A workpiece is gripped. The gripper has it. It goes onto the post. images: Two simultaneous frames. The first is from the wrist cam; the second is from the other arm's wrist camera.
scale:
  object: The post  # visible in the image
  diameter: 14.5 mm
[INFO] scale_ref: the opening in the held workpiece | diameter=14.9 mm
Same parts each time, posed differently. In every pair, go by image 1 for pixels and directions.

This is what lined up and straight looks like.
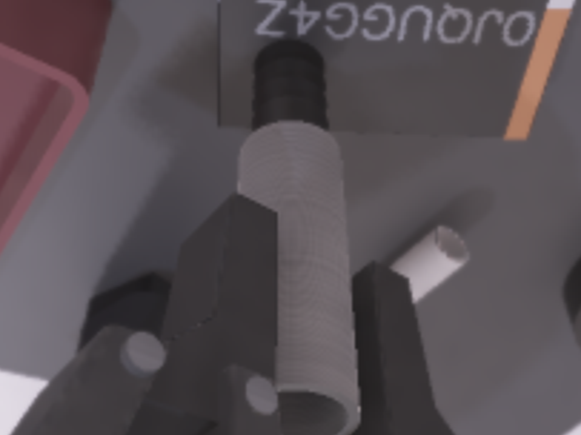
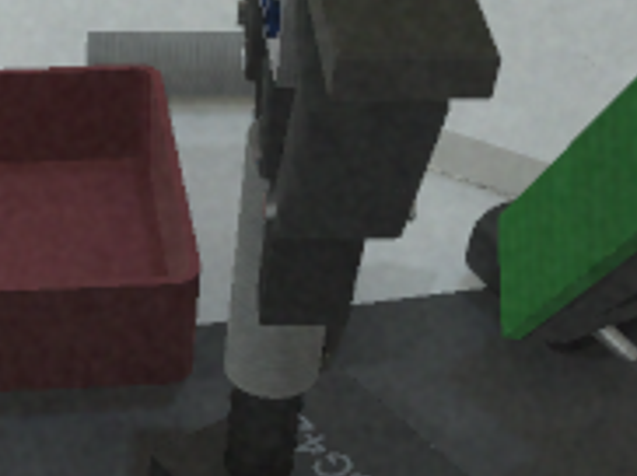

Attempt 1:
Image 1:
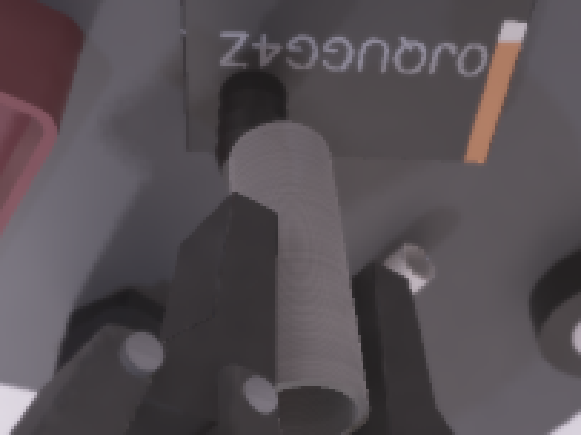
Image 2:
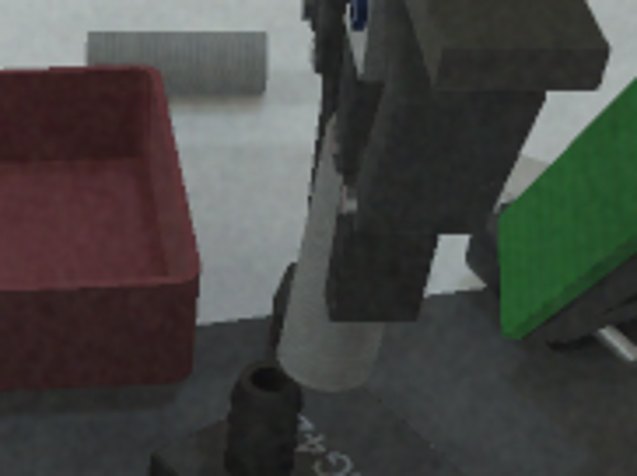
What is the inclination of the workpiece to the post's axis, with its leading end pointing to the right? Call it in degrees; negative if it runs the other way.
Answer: -3
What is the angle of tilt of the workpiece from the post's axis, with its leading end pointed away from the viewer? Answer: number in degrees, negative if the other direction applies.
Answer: +1
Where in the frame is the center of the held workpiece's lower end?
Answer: (279, 159)
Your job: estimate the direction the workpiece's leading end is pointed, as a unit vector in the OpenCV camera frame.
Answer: [-0.08, -0.69, 0.72]
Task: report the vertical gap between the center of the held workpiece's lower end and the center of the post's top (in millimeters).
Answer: 4.9 mm
